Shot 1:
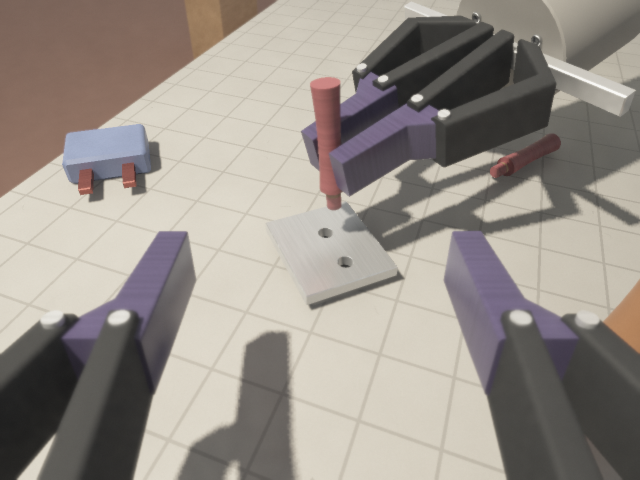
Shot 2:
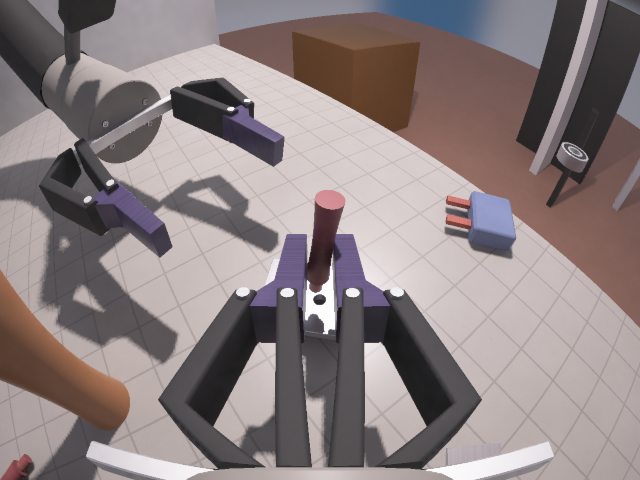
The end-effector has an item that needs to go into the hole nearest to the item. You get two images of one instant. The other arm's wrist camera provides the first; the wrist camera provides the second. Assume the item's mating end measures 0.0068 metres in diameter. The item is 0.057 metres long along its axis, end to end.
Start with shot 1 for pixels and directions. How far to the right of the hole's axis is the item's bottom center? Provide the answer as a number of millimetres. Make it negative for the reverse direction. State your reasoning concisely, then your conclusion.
Bottom at [334, 206], hole at [325, 232]
Gap along the axis ≈ 16.2 mm
Pushed straight in, it lands at [332, 232]
Its miss has a component of 7.1 px right
Scale that way ≈ 2.11 px/mm
Offset = 7.1 / 2.11 = 3.4 mm
So: 3.4

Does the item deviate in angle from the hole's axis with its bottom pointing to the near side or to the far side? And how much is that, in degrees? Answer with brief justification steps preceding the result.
If it were straight, the item would be seen about 51° from end-on
It's seen about 55° from end-on
Its rear end leans 55 - 51 = 4° to the far side, so its bottom points to the near side
So: near side, 4°

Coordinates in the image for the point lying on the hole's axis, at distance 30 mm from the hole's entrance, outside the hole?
[327, 181]

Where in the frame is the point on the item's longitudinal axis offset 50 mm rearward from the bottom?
[326, 100]

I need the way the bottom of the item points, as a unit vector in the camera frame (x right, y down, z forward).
[0.08, 0.77, 0.63]

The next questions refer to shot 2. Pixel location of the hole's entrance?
[319, 299]

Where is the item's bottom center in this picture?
[315, 287]

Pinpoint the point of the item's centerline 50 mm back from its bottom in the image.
[328, 212]

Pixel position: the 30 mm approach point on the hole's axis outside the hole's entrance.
[319, 266]

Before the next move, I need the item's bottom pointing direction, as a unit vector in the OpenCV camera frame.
[-0.11, 0.69, 0.71]

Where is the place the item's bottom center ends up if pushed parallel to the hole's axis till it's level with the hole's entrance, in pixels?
[315, 303]
